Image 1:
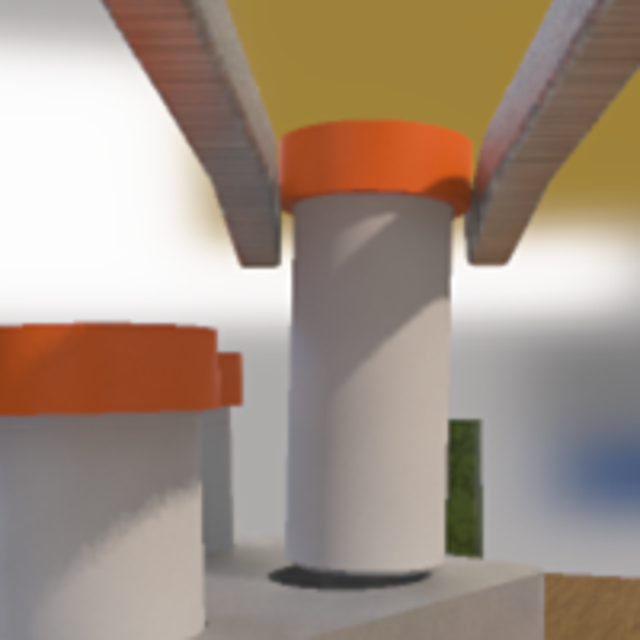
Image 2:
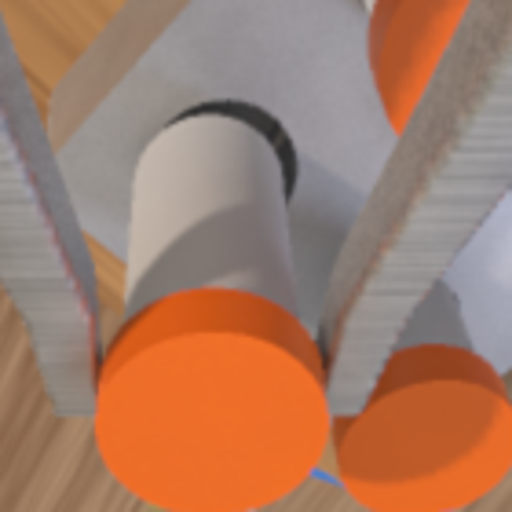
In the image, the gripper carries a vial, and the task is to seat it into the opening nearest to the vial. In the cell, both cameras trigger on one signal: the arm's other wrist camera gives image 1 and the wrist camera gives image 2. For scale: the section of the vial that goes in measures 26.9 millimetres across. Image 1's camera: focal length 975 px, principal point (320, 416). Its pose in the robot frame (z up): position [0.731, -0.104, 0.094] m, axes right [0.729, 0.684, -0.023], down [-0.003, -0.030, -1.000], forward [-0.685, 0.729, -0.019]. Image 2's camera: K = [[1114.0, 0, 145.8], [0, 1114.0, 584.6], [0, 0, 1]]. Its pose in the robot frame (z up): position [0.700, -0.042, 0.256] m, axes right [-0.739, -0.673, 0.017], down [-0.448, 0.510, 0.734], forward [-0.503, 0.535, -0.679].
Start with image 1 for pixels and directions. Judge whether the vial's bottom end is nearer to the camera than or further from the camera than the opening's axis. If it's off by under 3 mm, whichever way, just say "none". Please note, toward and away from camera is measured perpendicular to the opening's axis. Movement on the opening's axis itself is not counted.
none
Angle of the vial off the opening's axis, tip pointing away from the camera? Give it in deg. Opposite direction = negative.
0
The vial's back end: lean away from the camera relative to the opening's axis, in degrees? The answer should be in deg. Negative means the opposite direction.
0
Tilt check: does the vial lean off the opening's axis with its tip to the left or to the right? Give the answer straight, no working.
Left
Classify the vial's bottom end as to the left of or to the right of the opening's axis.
Right
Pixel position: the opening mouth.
(349, 574)
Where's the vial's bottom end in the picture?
(363, 562)
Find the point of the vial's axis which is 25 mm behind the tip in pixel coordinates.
(367, 415)
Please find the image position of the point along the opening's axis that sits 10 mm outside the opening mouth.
(347, 514)
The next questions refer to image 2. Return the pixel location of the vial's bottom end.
(208, 186)
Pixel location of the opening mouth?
(221, 175)
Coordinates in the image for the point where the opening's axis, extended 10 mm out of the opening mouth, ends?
(225, 202)
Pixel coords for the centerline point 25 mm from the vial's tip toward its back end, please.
(209, 258)
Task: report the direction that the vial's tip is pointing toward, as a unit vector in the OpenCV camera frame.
[0.03, -0.73, 0.68]
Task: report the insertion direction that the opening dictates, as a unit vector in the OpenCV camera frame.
[-0.02, -0.73, 0.68]
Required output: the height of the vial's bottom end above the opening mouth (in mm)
2 mm
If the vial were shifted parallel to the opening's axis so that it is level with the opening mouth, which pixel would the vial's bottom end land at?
(207, 181)
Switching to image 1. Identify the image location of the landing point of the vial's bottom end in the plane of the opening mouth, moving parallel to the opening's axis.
(364, 572)
